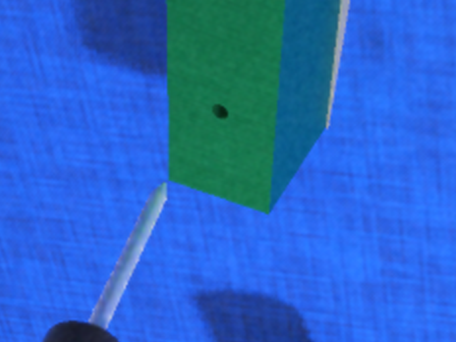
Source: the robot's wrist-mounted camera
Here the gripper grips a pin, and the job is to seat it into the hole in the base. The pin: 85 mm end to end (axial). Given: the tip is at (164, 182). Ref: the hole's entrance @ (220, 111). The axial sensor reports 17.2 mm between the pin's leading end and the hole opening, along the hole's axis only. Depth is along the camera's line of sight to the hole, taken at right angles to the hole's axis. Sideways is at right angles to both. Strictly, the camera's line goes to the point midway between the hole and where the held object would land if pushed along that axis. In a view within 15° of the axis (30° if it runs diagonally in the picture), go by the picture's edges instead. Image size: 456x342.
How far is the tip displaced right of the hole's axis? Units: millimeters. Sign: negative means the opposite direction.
0
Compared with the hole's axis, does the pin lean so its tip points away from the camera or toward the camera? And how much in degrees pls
Away, 8 degrees
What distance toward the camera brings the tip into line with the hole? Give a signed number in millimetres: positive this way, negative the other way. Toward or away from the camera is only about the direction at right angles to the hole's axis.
0
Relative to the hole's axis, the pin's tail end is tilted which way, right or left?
Right
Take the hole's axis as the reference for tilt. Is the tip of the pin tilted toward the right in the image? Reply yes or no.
no
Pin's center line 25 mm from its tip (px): (104, 309)
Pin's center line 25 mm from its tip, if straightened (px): (65, 309)
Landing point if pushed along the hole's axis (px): (220, 111)
